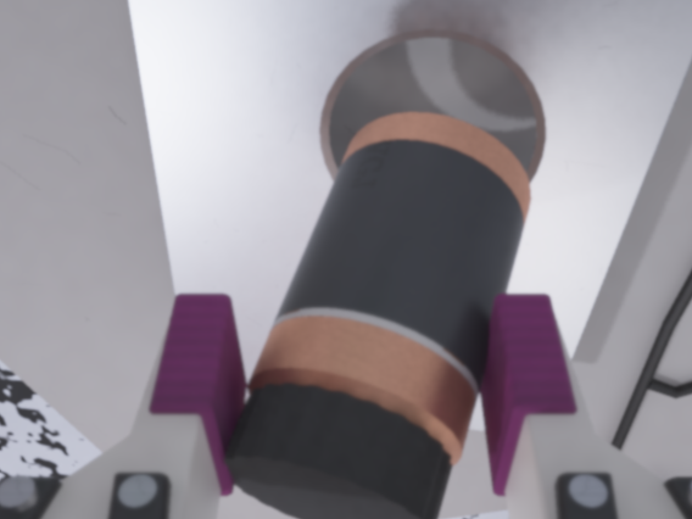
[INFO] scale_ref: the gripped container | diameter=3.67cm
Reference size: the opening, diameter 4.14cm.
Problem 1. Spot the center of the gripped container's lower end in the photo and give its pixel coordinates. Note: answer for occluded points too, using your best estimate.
(438, 178)
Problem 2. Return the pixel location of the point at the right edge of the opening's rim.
(534, 150)
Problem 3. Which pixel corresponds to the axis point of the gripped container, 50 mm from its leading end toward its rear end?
(359, 404)
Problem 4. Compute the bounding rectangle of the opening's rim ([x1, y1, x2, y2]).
[328, 39, 536, 227]
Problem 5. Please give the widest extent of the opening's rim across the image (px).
208 px
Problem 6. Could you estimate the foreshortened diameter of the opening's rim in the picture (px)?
187 px
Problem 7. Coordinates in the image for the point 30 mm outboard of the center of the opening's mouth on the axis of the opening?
(421, 234)
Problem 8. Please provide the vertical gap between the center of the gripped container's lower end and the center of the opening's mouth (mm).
9 mm
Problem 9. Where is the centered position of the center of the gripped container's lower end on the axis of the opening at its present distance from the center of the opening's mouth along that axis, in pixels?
(428, 166)
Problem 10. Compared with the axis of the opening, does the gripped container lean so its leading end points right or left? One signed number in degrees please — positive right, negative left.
11
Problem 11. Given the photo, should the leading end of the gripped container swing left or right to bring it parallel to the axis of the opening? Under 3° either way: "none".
left
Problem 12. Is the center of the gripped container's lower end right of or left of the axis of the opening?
right
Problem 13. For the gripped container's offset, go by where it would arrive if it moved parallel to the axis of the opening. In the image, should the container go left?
Yes
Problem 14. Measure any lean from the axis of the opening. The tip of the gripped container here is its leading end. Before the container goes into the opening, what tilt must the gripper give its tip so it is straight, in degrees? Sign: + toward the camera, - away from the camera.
-17°
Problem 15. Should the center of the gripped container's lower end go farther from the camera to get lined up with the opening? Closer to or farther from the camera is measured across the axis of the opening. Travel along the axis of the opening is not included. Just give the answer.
no
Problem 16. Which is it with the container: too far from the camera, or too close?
Too far from the camera, 2 mm.
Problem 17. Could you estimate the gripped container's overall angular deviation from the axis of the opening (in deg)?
20°
